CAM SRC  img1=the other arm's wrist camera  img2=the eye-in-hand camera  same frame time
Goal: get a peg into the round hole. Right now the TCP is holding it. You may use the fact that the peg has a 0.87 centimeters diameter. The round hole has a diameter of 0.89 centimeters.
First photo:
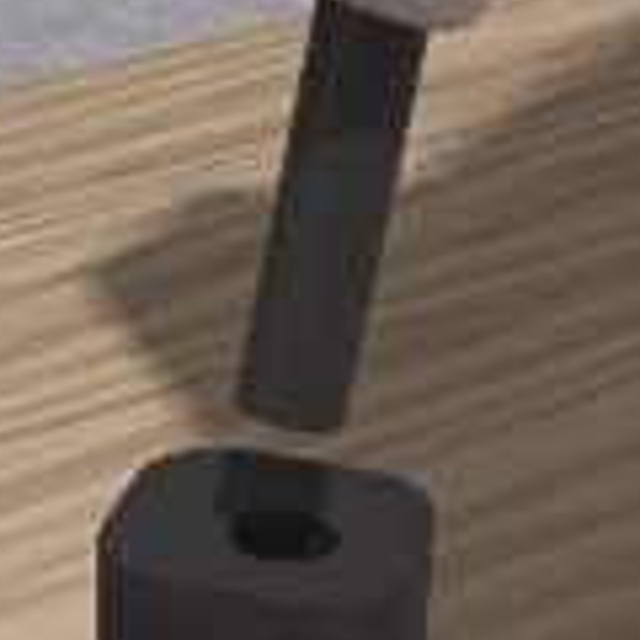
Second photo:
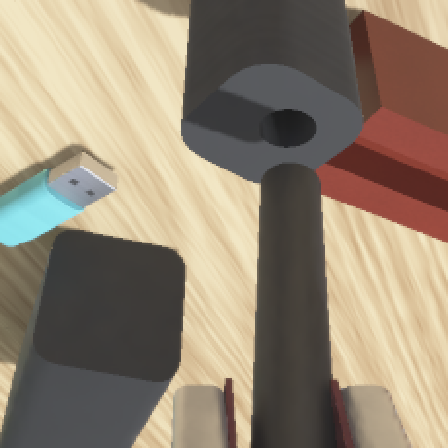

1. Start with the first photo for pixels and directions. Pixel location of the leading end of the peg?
(288, 412)

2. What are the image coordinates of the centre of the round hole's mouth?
(282, 535)

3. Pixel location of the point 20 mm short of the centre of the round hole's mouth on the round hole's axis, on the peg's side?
(293, 301)

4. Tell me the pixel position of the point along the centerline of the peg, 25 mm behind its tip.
(355, 98)

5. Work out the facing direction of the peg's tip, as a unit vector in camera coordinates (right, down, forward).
[-0.16, 0.93, 0.32]

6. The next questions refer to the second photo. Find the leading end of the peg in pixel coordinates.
(290, 185)

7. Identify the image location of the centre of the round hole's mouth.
(287, 128)

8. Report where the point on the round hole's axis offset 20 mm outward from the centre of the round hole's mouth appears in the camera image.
(294, 242)

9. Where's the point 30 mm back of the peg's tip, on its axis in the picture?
(292, 372)

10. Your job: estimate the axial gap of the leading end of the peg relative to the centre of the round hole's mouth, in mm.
10.7 mm

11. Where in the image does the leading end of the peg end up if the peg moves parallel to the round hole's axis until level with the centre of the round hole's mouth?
(287, 128)

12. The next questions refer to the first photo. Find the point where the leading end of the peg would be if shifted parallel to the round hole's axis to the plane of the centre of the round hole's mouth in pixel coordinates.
(282, 535)

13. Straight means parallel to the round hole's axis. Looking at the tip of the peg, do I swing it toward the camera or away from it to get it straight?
Away

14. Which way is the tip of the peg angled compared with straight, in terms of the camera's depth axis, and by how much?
Toward the camera, 7°

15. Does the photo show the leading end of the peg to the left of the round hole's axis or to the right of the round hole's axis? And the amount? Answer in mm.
0.0 mm

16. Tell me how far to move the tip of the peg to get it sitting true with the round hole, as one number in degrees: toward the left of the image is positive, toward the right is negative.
-9°

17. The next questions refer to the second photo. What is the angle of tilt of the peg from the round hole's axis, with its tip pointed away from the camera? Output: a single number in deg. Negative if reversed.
11

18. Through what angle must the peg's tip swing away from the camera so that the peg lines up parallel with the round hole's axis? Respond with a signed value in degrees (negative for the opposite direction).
-11
